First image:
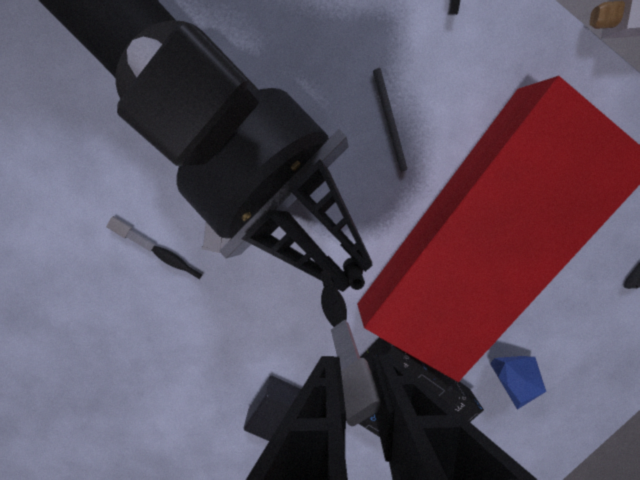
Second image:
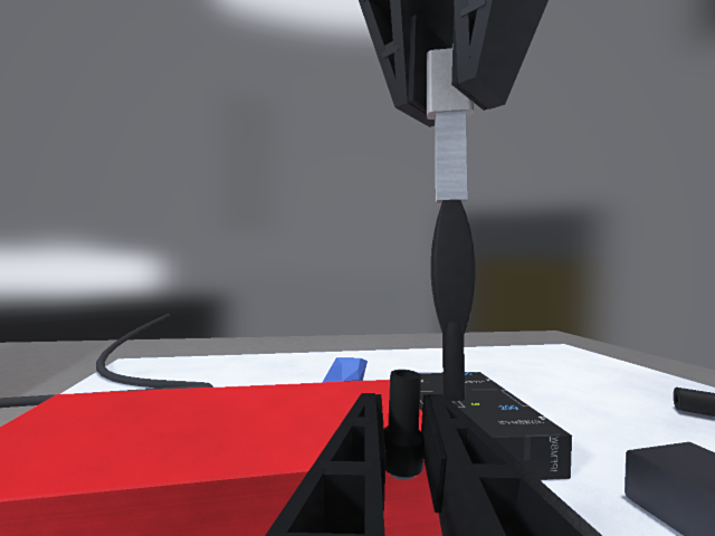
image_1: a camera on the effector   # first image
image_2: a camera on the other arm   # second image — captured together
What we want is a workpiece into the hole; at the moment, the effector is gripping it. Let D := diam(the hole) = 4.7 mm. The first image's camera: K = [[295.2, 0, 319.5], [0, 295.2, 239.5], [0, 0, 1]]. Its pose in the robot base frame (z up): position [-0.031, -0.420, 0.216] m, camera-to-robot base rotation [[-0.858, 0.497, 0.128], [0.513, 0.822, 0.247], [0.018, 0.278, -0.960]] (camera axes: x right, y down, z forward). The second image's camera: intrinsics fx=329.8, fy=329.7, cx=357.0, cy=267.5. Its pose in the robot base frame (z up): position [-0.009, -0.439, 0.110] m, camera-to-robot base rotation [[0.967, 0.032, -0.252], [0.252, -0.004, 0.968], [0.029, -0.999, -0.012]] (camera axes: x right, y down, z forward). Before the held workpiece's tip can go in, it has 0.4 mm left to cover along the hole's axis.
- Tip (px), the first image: (324, 273)
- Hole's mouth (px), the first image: (357, 283)
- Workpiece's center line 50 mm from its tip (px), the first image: (344, 344)
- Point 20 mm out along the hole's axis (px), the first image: (363, 303)
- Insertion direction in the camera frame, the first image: [-0.01, -0.29, 0.96]
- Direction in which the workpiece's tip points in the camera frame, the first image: [-0.11, -0.35, 0.93]
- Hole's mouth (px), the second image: (405, 374)
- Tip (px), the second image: (454, 398)
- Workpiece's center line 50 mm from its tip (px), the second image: (450, 159)
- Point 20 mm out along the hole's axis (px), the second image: (409, 292)
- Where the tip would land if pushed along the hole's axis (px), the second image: (453, 400)
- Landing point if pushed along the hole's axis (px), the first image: (324, 273)
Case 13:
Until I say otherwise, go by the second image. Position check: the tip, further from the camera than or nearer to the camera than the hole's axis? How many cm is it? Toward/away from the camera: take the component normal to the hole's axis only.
Nearer, 1.3 cm
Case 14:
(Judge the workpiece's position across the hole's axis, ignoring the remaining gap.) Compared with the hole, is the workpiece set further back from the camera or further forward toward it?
Further forward
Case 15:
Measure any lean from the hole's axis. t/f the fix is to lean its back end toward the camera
true
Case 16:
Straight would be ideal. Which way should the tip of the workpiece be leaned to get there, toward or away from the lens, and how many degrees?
Away from the lens, 7°
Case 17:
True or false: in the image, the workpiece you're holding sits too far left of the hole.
False
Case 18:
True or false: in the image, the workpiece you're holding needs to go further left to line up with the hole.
True
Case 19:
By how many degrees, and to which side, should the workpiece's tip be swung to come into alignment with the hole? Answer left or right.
3 degrees, left
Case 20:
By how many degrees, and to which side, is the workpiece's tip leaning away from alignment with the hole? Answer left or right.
3 degrees, right
